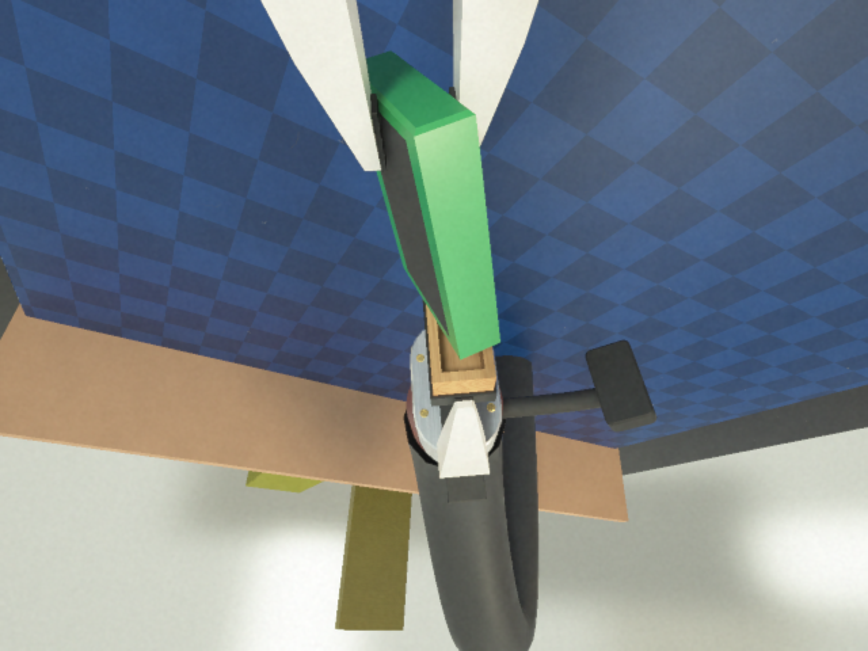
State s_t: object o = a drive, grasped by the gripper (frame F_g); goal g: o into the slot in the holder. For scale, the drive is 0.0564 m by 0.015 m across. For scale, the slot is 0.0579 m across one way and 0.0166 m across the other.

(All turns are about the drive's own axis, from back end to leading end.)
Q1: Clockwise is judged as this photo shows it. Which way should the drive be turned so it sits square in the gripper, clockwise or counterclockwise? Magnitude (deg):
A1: 19 degrees clockwise
